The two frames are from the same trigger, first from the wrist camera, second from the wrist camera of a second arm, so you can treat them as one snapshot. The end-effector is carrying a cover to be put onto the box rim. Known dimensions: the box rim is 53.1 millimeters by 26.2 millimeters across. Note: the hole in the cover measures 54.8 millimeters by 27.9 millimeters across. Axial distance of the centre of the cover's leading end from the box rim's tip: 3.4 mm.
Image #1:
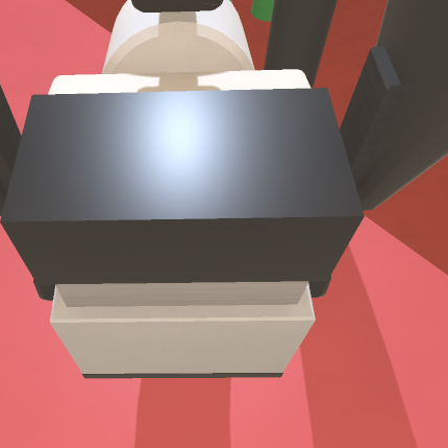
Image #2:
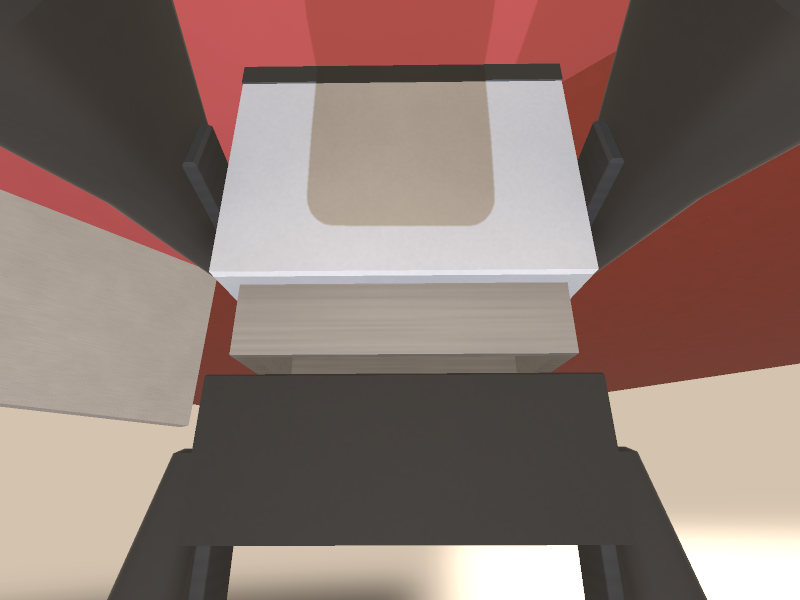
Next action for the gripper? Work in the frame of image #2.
It's lined up and straight, so guide it straight on.
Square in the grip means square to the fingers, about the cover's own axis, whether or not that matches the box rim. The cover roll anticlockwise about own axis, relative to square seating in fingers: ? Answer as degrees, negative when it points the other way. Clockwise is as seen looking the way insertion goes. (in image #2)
0
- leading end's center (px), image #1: [180, 220]
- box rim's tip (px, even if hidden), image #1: [180, 229]
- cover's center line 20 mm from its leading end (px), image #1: [179, 155]
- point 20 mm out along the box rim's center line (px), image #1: [179, 168]
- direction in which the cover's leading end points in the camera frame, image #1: [0.03, 0.54, 0.84]
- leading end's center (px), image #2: [403, 391]
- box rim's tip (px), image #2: [403, 372]
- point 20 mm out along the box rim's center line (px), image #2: [404, 494]
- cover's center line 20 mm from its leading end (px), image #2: [404, 517]
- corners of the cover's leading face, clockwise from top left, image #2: [204, 374], [604, 371], [541, 403], [267, 405]
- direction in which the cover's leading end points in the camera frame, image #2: [0.00, -0.93, 0.37]
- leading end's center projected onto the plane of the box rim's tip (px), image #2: [403, 372]
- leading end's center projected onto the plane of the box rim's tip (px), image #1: [180, 229]
